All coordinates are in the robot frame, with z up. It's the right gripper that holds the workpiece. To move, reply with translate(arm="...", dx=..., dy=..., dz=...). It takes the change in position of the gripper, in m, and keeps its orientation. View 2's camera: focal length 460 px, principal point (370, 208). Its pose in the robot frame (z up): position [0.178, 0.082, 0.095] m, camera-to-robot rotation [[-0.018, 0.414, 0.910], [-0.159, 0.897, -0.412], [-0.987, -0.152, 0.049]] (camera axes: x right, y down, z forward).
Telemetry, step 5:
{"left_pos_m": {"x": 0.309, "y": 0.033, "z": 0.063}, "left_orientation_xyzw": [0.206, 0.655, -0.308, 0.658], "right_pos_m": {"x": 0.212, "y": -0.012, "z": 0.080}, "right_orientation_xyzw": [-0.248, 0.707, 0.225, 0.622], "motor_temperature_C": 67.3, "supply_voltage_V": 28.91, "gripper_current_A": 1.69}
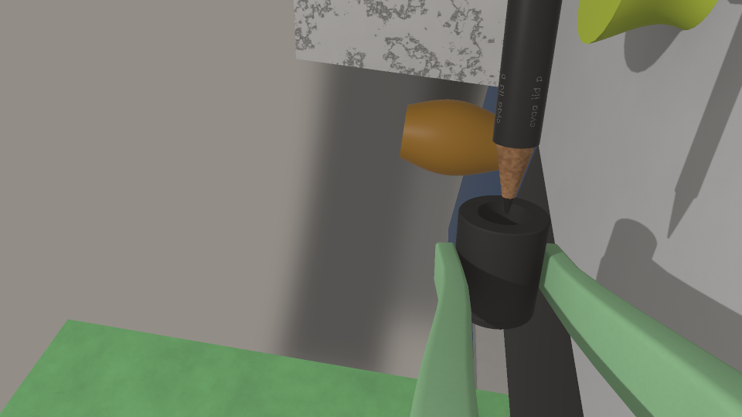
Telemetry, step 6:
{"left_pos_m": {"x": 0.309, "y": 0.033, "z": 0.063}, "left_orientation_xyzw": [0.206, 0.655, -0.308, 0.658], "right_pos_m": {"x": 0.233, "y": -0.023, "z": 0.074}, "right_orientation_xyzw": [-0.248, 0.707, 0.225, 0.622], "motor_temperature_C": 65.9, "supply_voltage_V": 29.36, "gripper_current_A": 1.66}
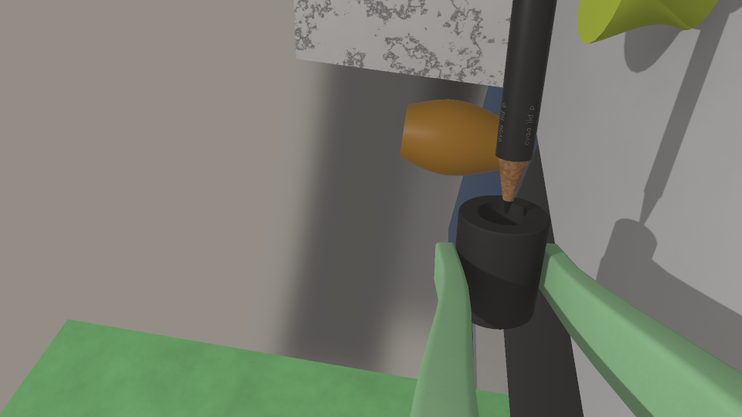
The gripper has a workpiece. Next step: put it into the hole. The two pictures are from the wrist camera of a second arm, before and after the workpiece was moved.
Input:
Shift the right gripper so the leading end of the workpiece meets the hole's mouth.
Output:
translate(arm="right", dx=0.002, dy=-0.001, dz=0.000)
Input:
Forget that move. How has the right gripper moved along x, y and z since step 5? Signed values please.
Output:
{"x": 0.021, "y": -0.011, "z": -0.006}
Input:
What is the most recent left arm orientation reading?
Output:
[0.206, 0.655, -0.308, 0.658]
